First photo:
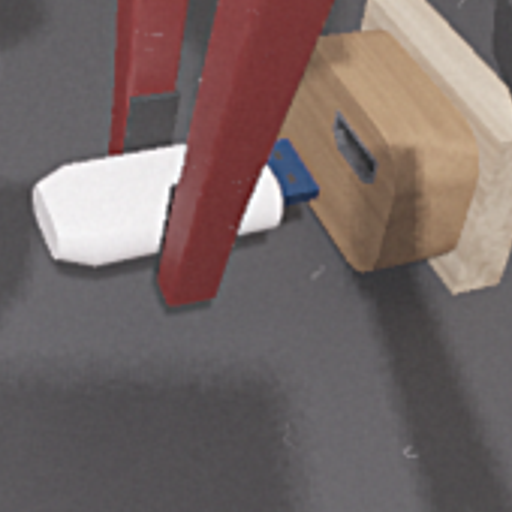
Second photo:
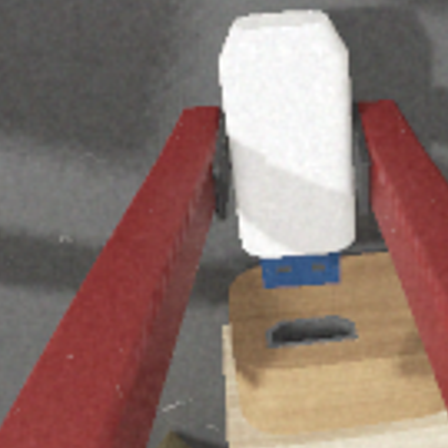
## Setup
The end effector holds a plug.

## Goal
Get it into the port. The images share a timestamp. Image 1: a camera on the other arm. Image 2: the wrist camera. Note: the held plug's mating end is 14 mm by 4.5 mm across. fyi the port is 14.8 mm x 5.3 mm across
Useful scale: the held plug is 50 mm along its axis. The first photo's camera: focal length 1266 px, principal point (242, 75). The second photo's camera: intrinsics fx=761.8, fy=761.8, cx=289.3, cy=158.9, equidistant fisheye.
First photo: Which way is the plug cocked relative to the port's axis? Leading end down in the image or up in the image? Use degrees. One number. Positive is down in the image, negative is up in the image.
-1
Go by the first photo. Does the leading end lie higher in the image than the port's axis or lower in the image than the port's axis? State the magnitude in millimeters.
2 mm lower
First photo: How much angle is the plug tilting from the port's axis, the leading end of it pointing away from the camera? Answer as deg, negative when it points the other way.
1
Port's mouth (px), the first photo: (353, 150)
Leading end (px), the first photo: (302, 171)
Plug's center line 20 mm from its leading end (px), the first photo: (204, 190)
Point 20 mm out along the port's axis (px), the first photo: (258, 167)
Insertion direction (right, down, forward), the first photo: [0.91, -0.13, 0.40]
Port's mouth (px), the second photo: (310, 331)
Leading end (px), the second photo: (302, 279)
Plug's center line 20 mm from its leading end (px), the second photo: (294, 186)
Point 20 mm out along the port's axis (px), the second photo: (306, 245)
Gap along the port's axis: 11 mm
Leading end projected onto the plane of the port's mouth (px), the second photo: (304, 324)
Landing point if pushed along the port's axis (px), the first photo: (353, 162)
